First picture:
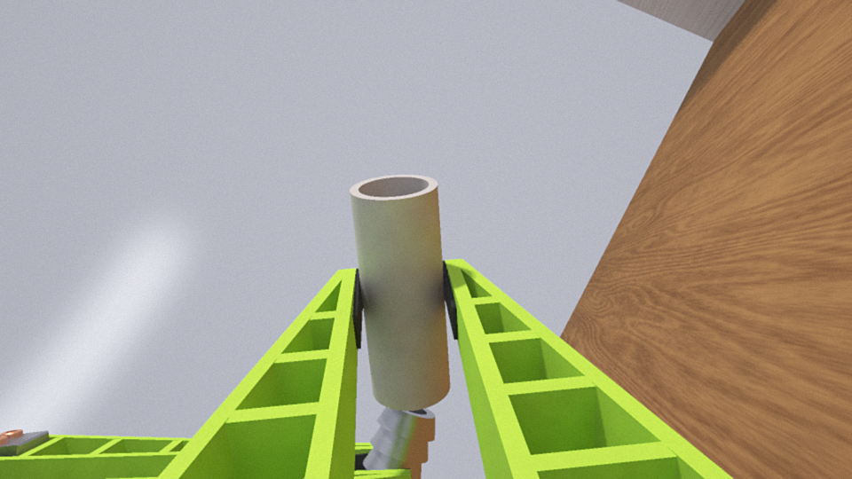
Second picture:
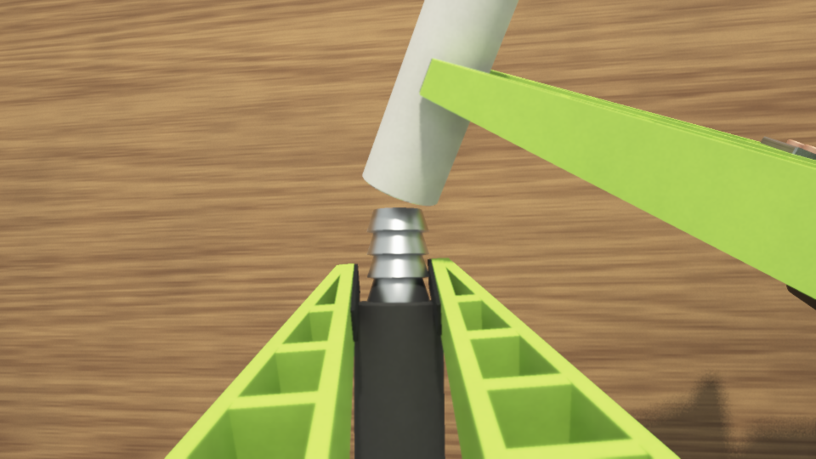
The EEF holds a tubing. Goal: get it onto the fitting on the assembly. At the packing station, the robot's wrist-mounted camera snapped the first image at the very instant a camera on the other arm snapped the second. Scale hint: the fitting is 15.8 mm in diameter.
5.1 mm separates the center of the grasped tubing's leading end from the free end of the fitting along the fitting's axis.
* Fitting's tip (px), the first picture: [412, 408]
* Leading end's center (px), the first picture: [411, 388]
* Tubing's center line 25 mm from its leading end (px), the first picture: [403, 300]
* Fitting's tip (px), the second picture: [397, 210]
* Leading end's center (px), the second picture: [399, 189]
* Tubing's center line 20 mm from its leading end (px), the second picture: [428, 113]
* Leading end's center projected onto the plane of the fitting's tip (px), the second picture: [400, 209]
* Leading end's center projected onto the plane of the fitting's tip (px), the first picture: [405, 406]
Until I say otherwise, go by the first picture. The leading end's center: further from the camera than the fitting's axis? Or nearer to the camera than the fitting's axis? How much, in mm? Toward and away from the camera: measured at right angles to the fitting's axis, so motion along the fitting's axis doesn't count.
Nearer, 1 mm
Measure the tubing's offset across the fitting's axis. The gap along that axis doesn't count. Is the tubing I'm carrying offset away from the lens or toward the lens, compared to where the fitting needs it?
It's offset toward the lens.
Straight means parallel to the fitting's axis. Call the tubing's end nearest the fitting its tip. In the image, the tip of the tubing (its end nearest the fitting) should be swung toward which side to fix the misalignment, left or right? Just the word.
left
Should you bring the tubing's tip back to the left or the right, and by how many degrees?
The left, 19°
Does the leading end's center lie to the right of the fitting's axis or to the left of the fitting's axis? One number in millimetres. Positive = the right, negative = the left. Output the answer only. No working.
-2
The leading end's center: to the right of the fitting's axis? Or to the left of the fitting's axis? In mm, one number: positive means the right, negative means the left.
-2
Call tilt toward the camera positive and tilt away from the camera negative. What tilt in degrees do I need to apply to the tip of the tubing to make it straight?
+24°
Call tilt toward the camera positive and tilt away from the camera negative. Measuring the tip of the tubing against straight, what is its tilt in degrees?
-24°
